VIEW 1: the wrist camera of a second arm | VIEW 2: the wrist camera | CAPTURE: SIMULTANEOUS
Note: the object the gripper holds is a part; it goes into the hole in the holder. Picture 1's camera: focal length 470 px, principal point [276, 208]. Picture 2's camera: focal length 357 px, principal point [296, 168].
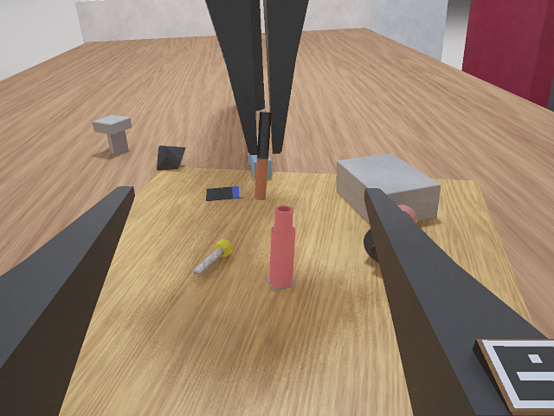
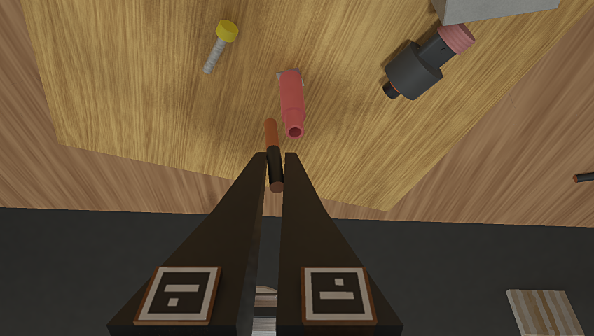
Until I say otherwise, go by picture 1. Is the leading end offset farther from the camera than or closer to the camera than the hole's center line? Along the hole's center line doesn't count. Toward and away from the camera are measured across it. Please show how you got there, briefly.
Picture 1: leading end at [259, 198], hole at [284, 208]
Picture 2: leading end at [270, 123], hole at [295, 132]
Let g be the gap along the axis, d the offset away from picture 1's camera, and s the offset to the right in picture 1
s ≈ -14.8 mm
In picture 1 it looks 5.4 mm out along the axis: 0.91 g + 0.42 d + 0.01 s = 5.4
In picture 2 it looks -6.3 mm out along the axis: 0.69 g - 0.71 d + 0.12 s = -6.3
Solving: g = 2.2 mm, d = 8.5 mm
So: farther
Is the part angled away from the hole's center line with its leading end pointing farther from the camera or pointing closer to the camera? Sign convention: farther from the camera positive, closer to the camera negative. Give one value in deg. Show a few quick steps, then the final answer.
If it were straight, the part would be seen about 66° from end-on
It's seen about 76° from end-on
Its back end leans 76 - 66 = 10° farther from the camera, so its leading end points closer to the camera
So: -10
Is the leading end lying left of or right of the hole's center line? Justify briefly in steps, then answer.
Leading end at [259, 198], hole at [284, 208]
Gap along the axis ≈ 2.2 mm
Pushed straight in, it lands at [259, 202]
Its miss has a component of 24.6 px left
Scale that way ≈ 1.66 px/mm
Offset = 24.6 / 1.66 = 14.8 mm
So: left
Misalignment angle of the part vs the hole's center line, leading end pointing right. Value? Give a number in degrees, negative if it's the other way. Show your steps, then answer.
Leading end at [259, 198]
50 mm back along its center line: [265, 115]
If it were straight, that would be at [261, 117]
The difference has a component of 3.4 px right
At about 1.75 px/mm, that's 3.4 / 1.75 = 1.9 mm
Its back end leans asin(1.9 / 50) = 2° that way, so its leading end points left
So: -2
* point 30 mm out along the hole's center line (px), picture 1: [286, 160]
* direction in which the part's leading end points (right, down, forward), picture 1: [-0.07, 0.96, 0.27]
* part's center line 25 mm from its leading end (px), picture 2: [273, 150]
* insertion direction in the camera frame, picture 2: [-0.06, -0.76, 0.65]
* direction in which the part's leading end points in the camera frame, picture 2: [-0.12, -0.64, 0.76]
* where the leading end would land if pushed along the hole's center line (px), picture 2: [270, 120]
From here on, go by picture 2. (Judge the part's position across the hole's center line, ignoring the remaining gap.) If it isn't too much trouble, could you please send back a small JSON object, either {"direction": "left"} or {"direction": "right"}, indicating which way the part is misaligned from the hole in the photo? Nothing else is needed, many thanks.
{"direction": "left"}
